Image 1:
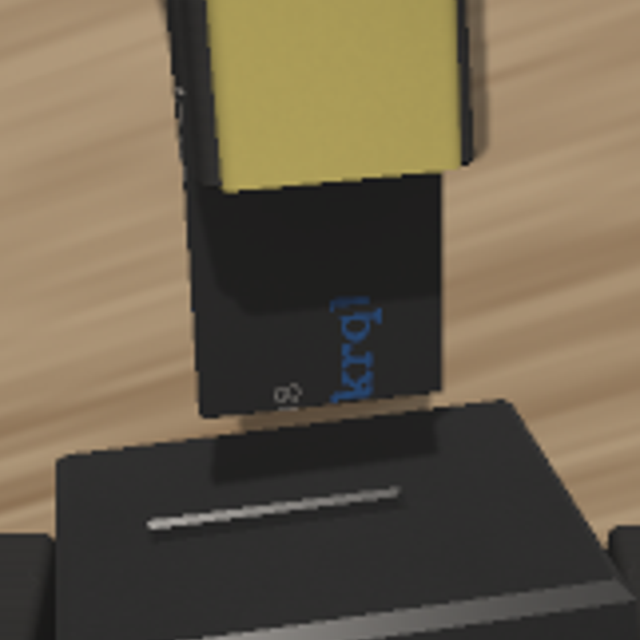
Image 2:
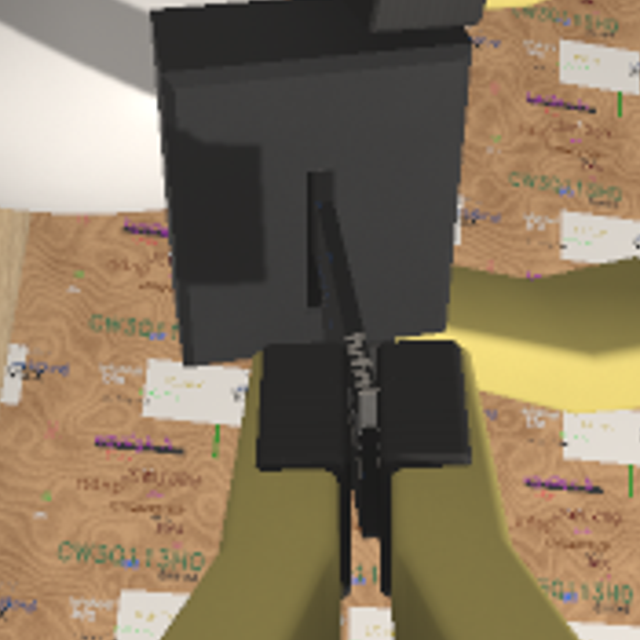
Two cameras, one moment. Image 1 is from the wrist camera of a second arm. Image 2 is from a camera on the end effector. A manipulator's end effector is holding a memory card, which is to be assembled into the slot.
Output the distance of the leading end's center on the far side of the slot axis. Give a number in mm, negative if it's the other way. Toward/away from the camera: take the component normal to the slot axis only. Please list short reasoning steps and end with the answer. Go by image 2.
Image 2: leading end at [328, 274], slot at [318, 244]
Image 1: leading end at [322, 402], slot at [277, 514]
Let g be the gap along the axis, d the offset away from image 2's camera, and s the offset to the right in image 2
s ≈ 0.2 mm
In image 2 it looks 4.0 mm out along the axis: 0.69 g + 0.73 d = 4.0
In image 1 it looks 10.5 mm out along the axis: 0.85 g - 0.16 d - 0.51 s = 10.5
Solving: g = 11.5 mm, d = -5.4 mm
Answer: -5.4
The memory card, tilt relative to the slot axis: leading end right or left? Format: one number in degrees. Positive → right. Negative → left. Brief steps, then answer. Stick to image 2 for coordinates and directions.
Leading end at [328, 274]
30 mm back along its center line: [366, 455]
If it were straight, that would be at [379, 459]
The difference has a component of 10.9 px left
At about 9.12 px/mm, that's 10.9 / 9.12 = 1.2 mm
Its back end leans asin(1.2 / 30) = 2° that way, so its leading end points right
Answer: 2
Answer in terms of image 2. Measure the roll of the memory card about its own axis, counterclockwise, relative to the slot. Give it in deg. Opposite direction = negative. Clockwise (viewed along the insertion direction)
2
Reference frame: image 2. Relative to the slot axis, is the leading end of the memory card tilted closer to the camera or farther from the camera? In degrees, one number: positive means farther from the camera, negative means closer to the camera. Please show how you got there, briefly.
If it were straight, the memory card would be seen about 45° from end-on
It's seen about 42° from end-on
Its back end leans 45 - 42 = 3° closer to the camera, so its leading end points farther from the camera
Answer: 3
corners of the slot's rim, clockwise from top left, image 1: [151, 523], [396, 491], [402, 505], [153, 539]
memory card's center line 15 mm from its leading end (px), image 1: [317, 257]
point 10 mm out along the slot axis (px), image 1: [270, 426]
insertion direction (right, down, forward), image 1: [0.06, 0.92, 0.39]
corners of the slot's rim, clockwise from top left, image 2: [308, 175], [330, 173], [328, 308], [307, 310]
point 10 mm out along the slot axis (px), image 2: [332, 295]
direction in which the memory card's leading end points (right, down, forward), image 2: [-0.17, -0.58, 0.79]
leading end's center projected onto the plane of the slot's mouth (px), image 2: [312, 216]
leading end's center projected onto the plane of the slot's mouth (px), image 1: [328, 503]
